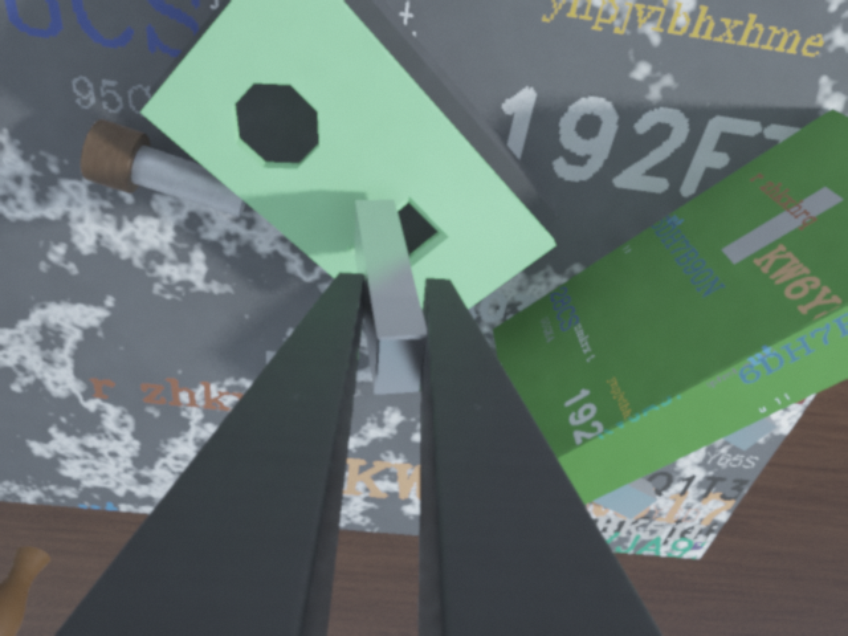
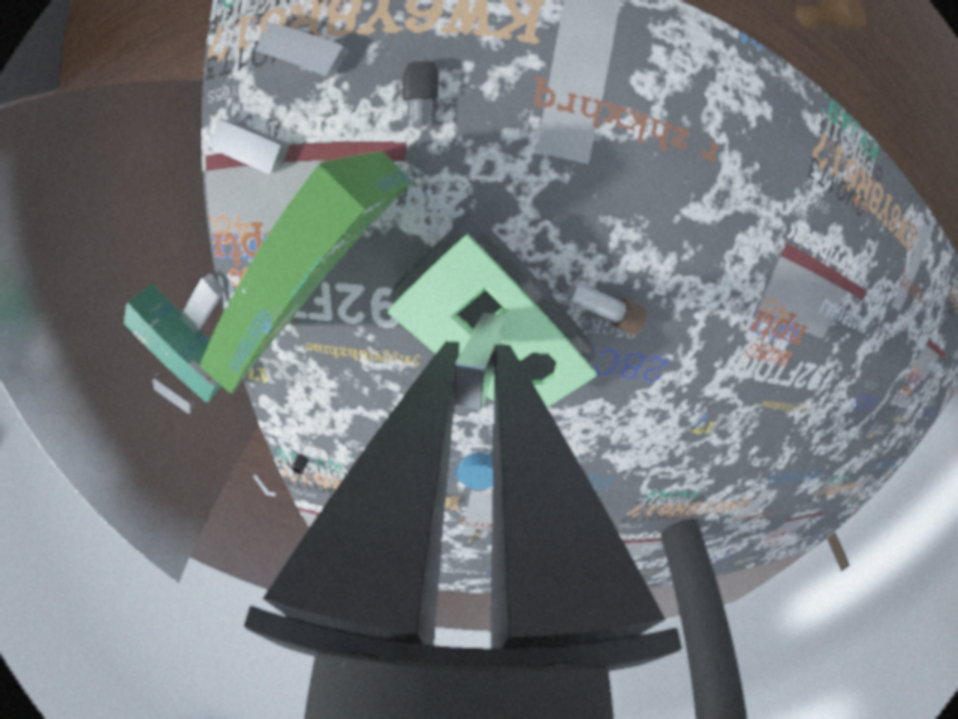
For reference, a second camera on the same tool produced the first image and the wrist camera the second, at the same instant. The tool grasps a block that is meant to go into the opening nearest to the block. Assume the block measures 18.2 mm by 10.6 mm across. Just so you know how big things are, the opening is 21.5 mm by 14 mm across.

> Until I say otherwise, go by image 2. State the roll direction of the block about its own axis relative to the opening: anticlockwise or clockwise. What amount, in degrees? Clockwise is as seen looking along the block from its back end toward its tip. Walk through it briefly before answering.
Across its tip, its midline runs from [483, 329] to [502, 332]
Matched to the opening, that would run from [486, 323] to [499, 338]
So it's rolled about 43° anticlockwise
Final answer: Anticlockwise, 43 degrees

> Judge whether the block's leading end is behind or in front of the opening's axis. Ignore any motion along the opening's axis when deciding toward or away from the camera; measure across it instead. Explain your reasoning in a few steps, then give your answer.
Image 2: tip at [492, 330], opening at [479, 313]
Image 1: tip at [373, 226], opening at [397, 243]
Let g be the gap along the axis, d the offset away from image 2's camera, and s the offset to the right in image 2
s ≈ 7.1 mm
In image 2 it looks 8.2 mm out along the axis: 0.47 g + 0.88 d - 0.04 s = 8.2
In image 1 it looks -4.3 mm out along the axis: 0.47 g - 0.88 d = -4.3
Solving: g = 4.5 mm, d = 7.3 mm
Final answer: Behind

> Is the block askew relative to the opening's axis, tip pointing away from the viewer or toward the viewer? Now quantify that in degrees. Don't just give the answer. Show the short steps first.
Tip at [492, 330]
50 mm back along its center line: [471, 382]
If it were straight, that would be at [491, 398]
The difference has a component of 13.0 px toward the viewer
At about 2.03 px/mm, that's 13.0 / 2.03 = 6.4 mm
Its back end leans asin(6.4 / 50) = 7° that way, so its tip points away from the viewer
Final answer: Away, 7 degrees
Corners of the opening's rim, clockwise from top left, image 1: [355, 249], [408, 204], [440, 236], [388, 278]
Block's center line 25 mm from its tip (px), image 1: [384, 282]
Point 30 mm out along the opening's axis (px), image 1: [395, 299]
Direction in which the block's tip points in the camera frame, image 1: [-0.16, -0.67, 0.73]
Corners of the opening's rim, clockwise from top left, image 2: [454, 316], [485, 290], [505, 309], [473, 334]
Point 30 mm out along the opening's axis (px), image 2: [476, 346]
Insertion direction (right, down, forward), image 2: [0.02, -0.59, 0.81]
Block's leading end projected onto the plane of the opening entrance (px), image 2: [492, 326]
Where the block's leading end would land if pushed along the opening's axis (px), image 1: [374, 219]

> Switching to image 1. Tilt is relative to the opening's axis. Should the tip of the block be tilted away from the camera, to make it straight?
Yes

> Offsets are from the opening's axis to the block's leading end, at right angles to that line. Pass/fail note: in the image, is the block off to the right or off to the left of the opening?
Off to the left

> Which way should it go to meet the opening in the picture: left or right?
Right
